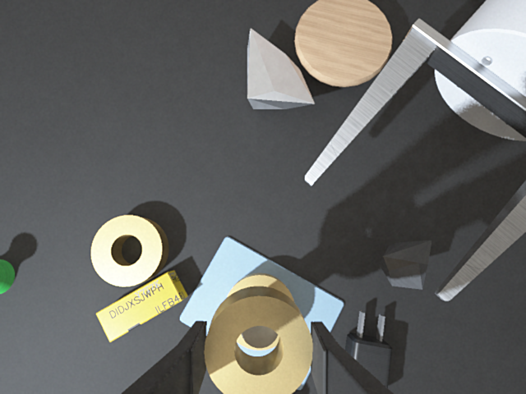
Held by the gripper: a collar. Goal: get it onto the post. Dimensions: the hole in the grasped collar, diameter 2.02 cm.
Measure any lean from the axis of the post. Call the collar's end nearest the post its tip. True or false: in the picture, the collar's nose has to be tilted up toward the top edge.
False
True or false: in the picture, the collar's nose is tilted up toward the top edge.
True
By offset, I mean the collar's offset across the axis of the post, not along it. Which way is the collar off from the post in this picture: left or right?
left
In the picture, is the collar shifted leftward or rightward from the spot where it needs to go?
It's shifted leftward.
